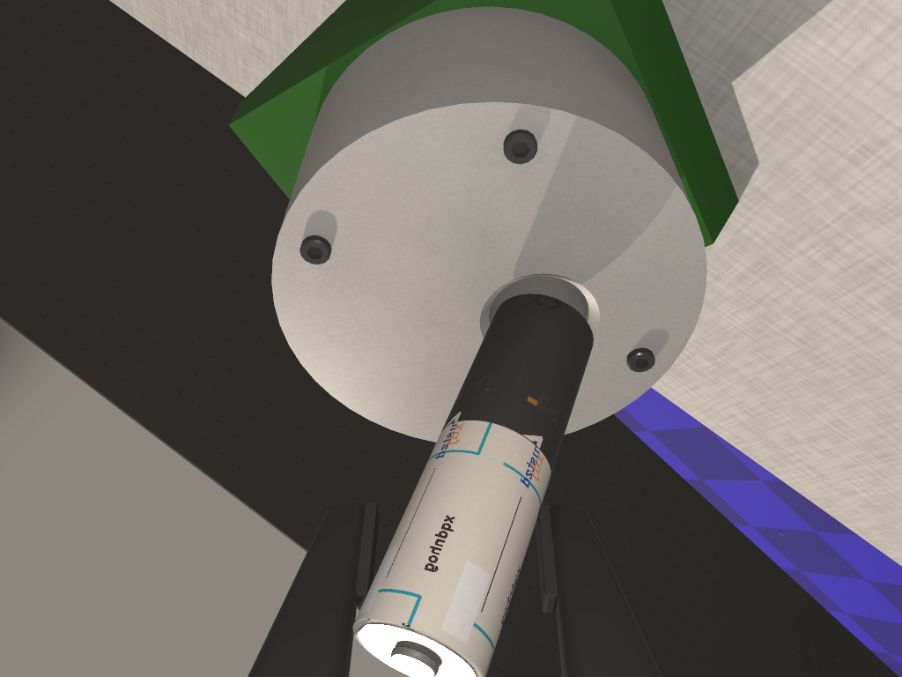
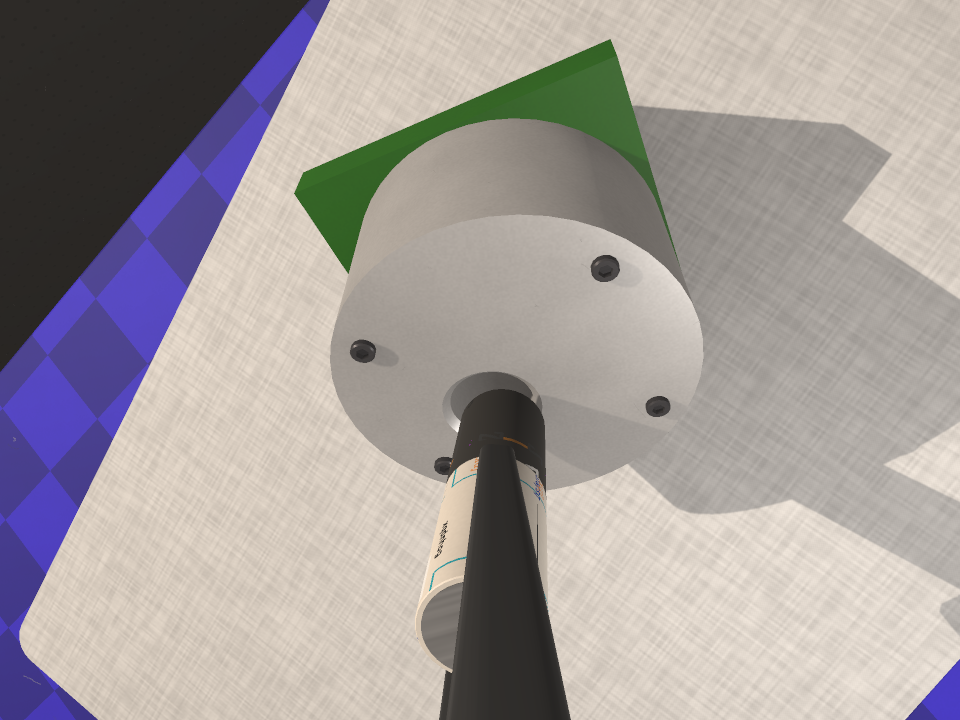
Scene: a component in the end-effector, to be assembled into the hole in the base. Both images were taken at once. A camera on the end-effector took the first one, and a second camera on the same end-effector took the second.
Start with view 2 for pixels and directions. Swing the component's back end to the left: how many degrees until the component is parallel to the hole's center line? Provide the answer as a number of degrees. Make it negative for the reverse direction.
-3.4
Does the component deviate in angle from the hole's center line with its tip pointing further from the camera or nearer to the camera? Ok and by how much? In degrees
19.9° further
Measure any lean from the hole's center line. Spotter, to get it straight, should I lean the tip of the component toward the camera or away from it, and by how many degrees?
Toward the camera, 19.9°
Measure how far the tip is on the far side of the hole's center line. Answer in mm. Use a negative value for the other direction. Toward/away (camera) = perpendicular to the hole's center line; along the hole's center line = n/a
+0.5
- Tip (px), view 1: (543, 331)
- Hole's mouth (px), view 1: (539, 321)
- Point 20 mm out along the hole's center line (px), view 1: (546, 388)
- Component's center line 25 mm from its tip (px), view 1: (507, 424)
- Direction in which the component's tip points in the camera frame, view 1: [0.34, -0.69, 0.63]
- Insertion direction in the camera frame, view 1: [0.02, -0.66, 0.75]
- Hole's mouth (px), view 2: (492, 408)
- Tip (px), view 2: (502, 427)
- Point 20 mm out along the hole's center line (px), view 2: (492, 469)
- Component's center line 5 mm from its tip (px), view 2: (501, 436)
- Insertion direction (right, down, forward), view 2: [0.02, -0.66, 0.75]
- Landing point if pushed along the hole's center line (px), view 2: (502, 409)
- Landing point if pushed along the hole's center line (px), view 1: (541, 312)
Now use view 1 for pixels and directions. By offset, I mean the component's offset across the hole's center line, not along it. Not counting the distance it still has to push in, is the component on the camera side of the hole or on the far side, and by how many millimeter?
On the camera side, 2.5 mm.
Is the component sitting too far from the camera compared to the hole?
No
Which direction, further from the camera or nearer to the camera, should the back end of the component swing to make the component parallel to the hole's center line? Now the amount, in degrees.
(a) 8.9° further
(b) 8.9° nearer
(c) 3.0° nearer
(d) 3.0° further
c
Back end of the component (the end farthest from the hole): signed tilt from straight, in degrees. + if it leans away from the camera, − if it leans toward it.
3.0°
